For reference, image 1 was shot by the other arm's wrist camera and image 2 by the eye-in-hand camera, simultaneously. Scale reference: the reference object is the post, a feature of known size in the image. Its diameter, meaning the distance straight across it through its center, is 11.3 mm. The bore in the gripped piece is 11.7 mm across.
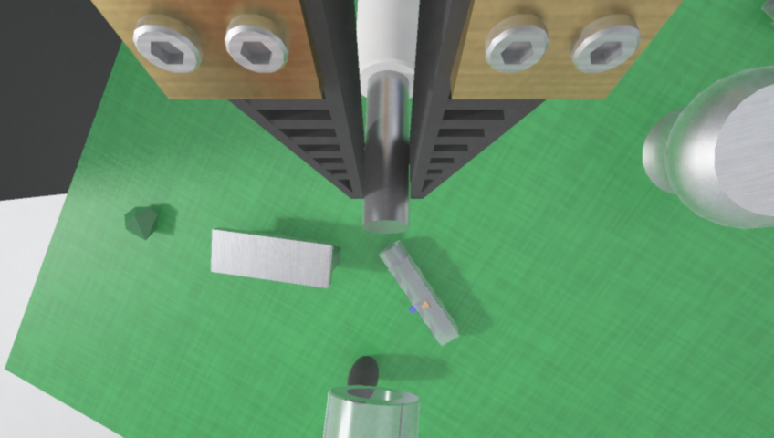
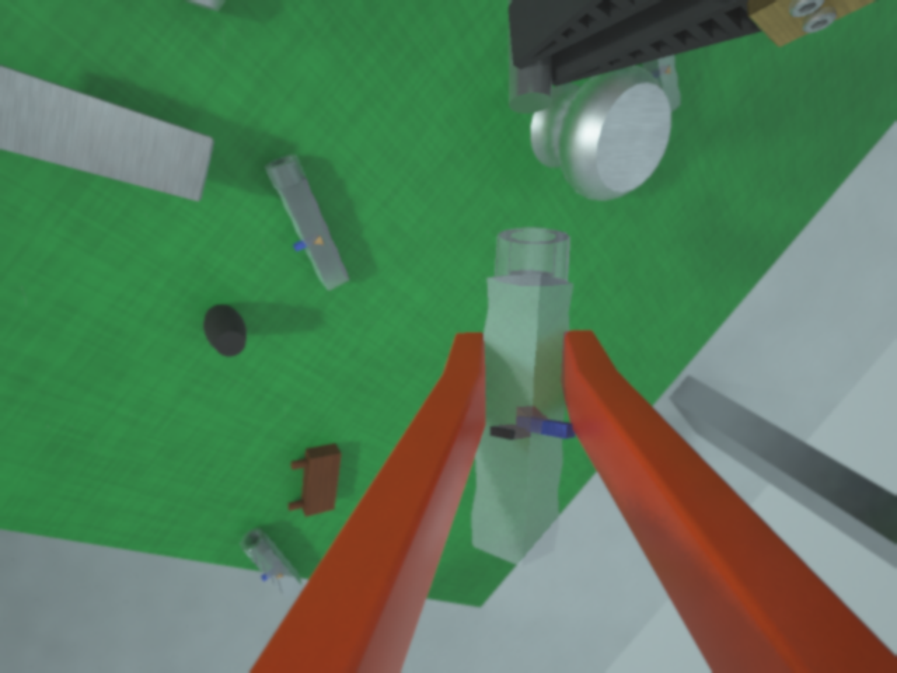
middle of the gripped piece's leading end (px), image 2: x=533, y=236
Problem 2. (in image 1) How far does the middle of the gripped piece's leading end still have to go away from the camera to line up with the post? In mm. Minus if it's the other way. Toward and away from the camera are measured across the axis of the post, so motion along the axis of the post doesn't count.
1.9
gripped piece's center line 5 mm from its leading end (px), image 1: x=372, y=420
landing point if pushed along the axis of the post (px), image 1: x=378, y=224
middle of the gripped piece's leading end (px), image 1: x=374, y=393
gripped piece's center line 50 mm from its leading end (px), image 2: x=521, y=430
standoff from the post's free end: 35.8 mm
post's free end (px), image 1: x=385, y=227
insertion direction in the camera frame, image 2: [-0.01, -1.00, 0.01]
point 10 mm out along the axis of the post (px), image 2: x=530, y=141
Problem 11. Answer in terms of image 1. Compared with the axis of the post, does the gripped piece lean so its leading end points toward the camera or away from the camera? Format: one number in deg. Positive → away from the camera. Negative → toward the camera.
-2
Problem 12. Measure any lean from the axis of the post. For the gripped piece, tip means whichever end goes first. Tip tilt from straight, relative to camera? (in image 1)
2° toward the camera.
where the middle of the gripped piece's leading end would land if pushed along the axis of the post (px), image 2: x=531, y=98
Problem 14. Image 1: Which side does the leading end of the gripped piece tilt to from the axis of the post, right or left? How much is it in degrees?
right, 4°
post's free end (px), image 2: x=530, y=103
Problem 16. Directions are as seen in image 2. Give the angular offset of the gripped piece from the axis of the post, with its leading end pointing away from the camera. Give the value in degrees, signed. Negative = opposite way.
2
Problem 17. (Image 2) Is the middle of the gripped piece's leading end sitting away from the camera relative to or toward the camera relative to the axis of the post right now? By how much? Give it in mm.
toward, 2.5 mm
